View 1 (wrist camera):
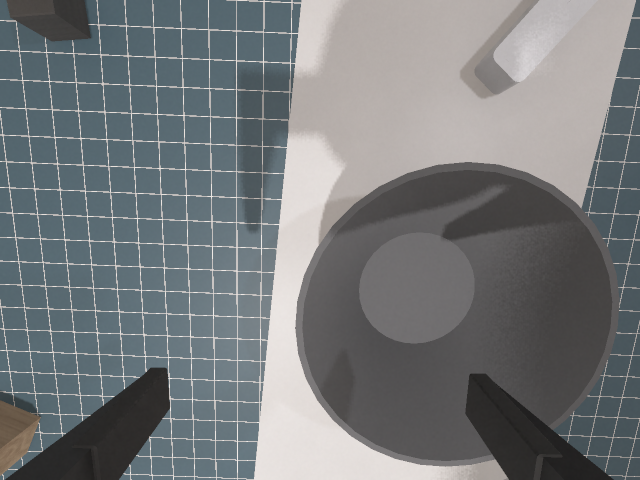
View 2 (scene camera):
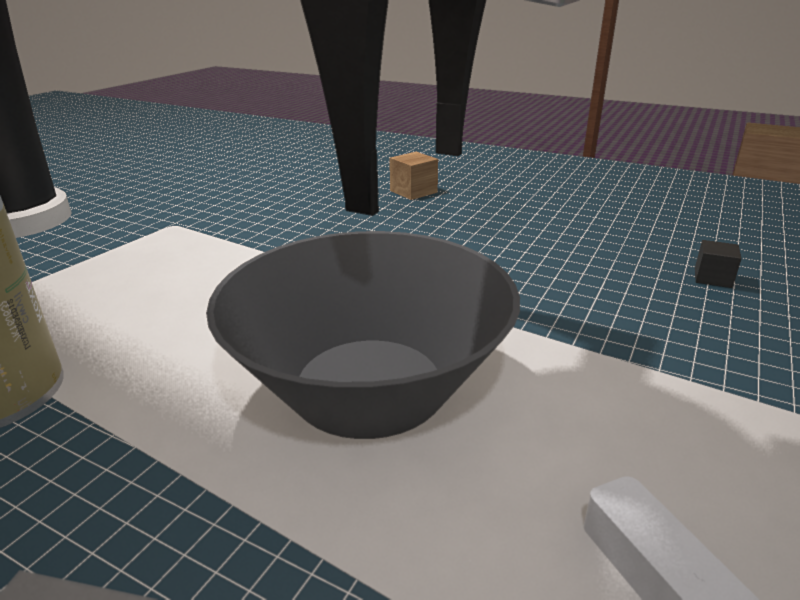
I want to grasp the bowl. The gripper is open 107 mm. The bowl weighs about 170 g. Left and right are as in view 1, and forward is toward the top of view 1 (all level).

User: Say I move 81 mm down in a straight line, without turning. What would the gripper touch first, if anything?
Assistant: Nothing
